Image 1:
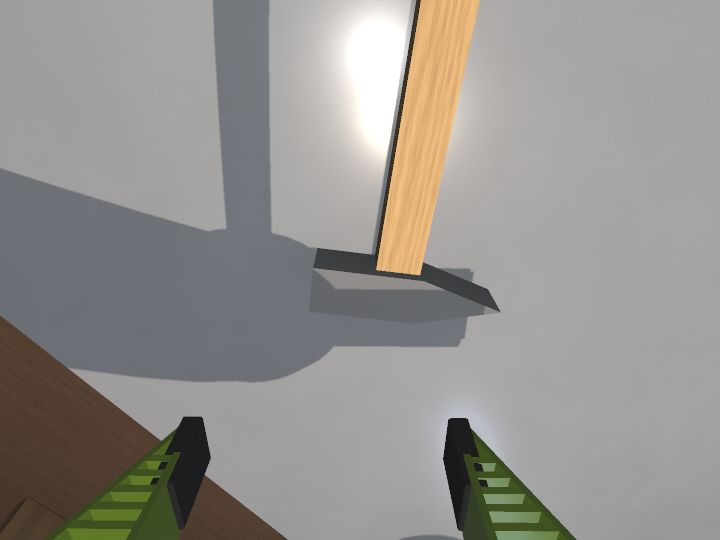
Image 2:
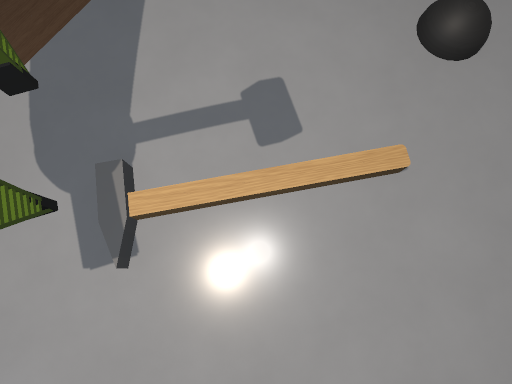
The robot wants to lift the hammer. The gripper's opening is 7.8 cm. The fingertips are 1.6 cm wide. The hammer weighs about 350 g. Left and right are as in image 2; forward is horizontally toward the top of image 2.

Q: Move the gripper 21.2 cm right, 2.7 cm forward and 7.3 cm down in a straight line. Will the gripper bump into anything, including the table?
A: No.
